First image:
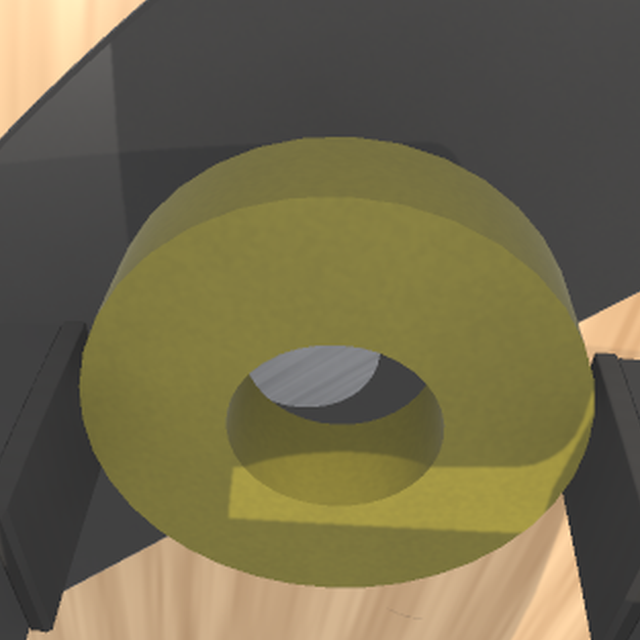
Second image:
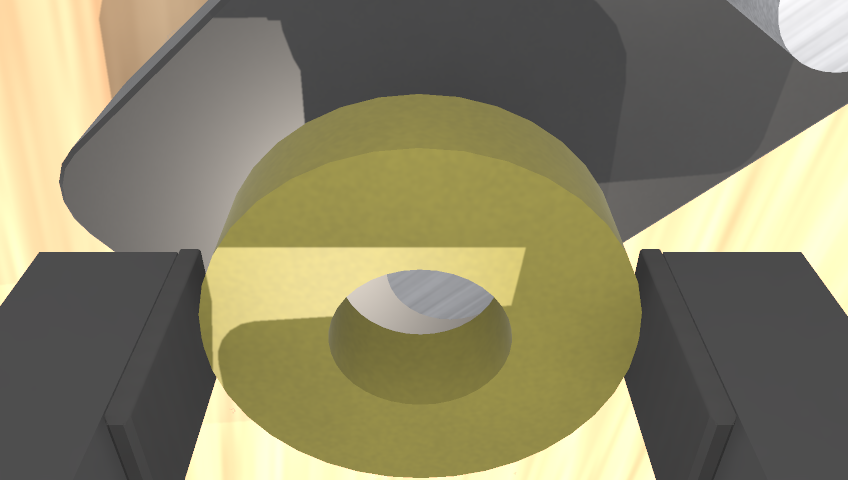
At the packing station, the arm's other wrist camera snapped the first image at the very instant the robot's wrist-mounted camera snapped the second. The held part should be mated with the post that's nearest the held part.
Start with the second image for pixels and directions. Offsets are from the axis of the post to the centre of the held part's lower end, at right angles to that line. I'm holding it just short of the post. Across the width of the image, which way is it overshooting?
To the left.
